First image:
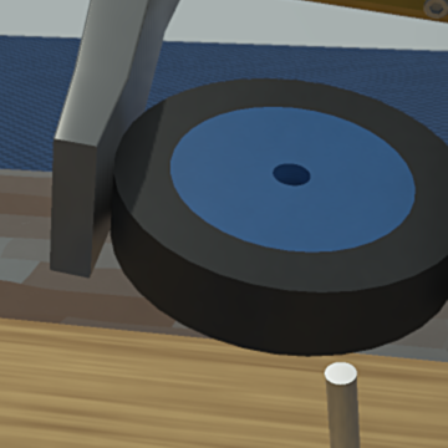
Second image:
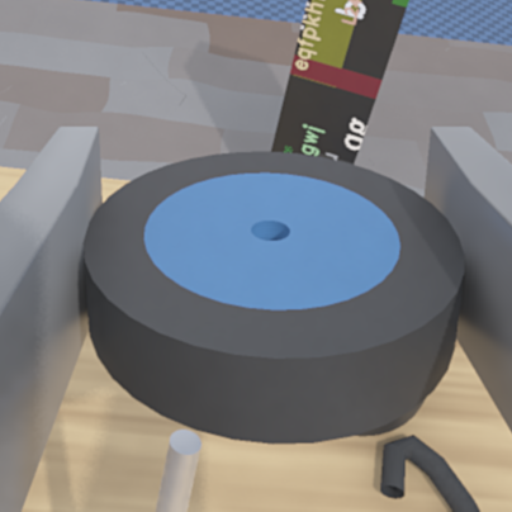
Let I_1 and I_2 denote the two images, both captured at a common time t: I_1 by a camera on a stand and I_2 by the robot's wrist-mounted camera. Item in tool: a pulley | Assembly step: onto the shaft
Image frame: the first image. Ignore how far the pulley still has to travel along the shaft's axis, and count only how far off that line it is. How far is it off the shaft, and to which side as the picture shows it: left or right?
7 mm to the left

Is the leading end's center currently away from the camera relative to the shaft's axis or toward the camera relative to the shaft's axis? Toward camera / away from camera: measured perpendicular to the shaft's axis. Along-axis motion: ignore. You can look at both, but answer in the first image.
Away

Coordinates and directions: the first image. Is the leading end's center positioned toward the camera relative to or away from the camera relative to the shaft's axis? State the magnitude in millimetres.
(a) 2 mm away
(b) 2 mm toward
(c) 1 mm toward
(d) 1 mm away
a

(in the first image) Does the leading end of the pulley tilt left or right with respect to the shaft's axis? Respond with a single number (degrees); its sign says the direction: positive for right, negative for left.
-11

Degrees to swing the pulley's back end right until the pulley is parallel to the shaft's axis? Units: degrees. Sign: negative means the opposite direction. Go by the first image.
-11

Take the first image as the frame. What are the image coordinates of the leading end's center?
[281, 240]

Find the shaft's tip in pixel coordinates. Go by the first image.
[340, 373]

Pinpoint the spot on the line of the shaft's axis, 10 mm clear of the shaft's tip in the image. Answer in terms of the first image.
[337, 323]

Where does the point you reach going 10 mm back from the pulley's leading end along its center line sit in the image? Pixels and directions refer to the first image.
[290, 185]

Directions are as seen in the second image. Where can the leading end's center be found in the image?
[268, 305]

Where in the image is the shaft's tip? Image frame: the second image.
[185, 442]

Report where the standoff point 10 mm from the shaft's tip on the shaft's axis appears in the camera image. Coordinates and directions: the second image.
[197, 386]

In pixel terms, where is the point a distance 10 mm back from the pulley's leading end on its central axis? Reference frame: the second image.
[270, 242]

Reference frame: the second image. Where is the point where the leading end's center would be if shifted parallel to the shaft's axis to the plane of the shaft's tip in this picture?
[234, 450]

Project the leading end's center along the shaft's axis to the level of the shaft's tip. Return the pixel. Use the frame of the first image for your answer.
[292, 367]

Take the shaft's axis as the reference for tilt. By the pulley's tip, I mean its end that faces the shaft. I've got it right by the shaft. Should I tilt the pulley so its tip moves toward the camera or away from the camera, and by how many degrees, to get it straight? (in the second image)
Tip toward the camera, 3°
